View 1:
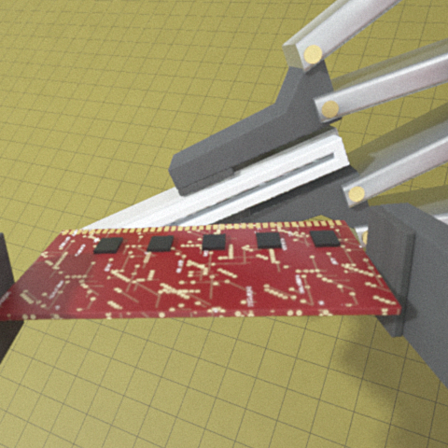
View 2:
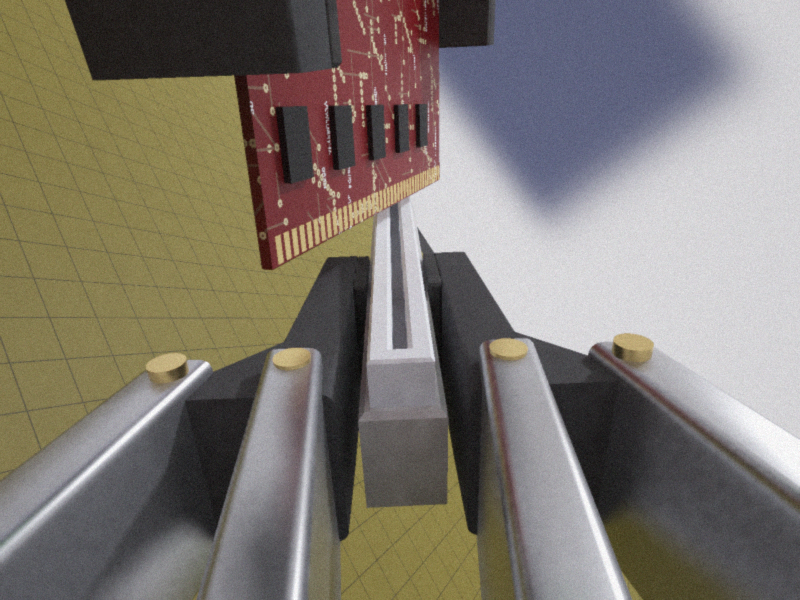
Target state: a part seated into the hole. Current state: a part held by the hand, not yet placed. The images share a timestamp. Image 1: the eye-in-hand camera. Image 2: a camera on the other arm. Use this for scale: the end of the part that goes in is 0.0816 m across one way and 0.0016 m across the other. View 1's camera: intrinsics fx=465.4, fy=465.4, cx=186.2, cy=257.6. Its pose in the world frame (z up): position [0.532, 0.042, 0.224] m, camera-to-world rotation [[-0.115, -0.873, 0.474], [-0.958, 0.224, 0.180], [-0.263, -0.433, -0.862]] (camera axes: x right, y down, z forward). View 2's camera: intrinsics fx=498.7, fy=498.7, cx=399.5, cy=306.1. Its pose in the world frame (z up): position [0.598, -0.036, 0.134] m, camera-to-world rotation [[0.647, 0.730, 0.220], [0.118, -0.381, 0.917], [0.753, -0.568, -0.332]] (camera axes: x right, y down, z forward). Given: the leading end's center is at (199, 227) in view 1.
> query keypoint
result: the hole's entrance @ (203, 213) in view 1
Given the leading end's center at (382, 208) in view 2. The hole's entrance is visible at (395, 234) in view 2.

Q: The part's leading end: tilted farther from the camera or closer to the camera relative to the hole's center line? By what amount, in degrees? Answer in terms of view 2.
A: Closer, 6°

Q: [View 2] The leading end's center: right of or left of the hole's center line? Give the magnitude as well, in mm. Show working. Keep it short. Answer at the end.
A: Leading end at (382, 208), hole at (395, 234)
Gap along the axis ≈ 4.4 mm
Pushed straight in, it lands at (384, 230)
Its miss has a component of 10.7 px left
Scale that way ≈ 5.02 px/mm
Offset = 10.7 / 5.02 = 2.1 mm
Answer: Left, 2.1 mm

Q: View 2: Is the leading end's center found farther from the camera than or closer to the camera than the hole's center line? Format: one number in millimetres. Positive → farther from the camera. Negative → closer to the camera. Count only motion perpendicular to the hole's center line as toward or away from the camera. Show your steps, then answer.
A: View 2: leading end at (382, 208), hole at (395, 234)
View 1: leading end at (199, 227), hole at (203, 213)
Let g be the gap along the axis, d the offset away from view 2's camera, and s the offset to the right in view 2
s ≈ -2.1 mm
In view 2 it looks 5.0 mm out along the axis: 0.94 g + 0.34 d = 5.0
In view 1 it looks -1.8 mm across the axis (right is positive): -0.97 d - 0.25 s = -1.8
Solving: g = 4.5 mm, d = 2.4 mm
Answer: +2.4

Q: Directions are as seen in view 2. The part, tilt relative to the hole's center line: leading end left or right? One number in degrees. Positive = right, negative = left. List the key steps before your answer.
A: Leading end at (382, 208)
30 mm back along its center line: (374, 37)
If it were straight, that would be at (373, 35)
The difference has a component of 1.0 px right
At about 5.82 px/mm, that's 1.0 / 5.82 = 0.2 mm
Its rear end leans asin(0.2 / 30) = 0° that way
Answer: 0

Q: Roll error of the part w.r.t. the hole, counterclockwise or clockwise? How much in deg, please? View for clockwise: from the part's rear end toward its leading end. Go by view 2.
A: Clockwise, 20°

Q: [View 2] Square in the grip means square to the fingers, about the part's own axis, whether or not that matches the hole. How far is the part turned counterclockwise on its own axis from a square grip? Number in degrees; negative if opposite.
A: 0
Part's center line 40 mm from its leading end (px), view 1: (187, 294)
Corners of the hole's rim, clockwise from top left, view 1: (83, 261), (329, 154), (331, 161), (87, 266)
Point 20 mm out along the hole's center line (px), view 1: (207, 235)
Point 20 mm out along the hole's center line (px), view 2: (390, 127)
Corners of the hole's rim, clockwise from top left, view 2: (389, 183), (396, 183), (407, 339), (391, 340)
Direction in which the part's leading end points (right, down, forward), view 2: [0.04, 0.93, 0.37]
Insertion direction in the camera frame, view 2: [0.04, 0.88, 0.47]
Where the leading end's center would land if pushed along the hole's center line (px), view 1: (198, 222)
